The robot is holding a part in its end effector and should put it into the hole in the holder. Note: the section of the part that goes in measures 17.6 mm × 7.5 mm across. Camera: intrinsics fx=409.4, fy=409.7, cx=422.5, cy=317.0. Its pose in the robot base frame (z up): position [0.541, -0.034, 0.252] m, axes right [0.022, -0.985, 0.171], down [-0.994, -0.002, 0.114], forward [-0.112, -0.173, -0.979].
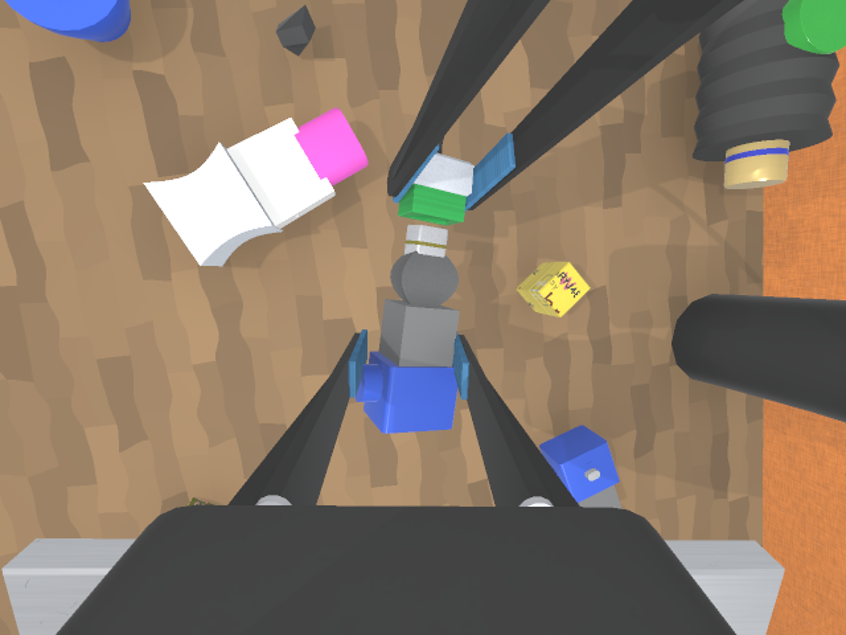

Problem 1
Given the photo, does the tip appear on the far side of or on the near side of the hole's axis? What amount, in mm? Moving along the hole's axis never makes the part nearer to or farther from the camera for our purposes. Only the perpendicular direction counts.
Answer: Can't tell exactly from this view: somewhere between 8.0 mm to the near side and 3.0 mm to the far side. A closer look or another angle would help.
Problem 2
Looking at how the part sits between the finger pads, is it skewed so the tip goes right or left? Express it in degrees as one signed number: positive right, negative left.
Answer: 5.9
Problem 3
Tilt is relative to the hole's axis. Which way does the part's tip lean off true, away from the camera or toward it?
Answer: Toward
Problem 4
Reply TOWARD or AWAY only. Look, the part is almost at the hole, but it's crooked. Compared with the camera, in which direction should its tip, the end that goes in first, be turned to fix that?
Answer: AWAY
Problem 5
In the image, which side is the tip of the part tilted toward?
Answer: Right
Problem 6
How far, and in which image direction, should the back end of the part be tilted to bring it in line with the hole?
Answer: 1.9° to the right
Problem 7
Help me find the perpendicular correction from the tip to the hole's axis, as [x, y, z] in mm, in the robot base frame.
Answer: [-0.3, -0.2, -3.7]
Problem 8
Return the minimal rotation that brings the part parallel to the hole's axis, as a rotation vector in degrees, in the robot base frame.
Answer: [0, 5, 1]
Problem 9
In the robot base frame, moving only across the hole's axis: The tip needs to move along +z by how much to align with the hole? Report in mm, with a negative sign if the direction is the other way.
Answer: -3.7
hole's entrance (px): [430, 219]
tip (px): [430, 227]
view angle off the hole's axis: 78.5°
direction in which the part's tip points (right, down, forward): [0.13, -0.99, -0.12]
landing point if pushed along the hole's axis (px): [431, 217]
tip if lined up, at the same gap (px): [429, 229]
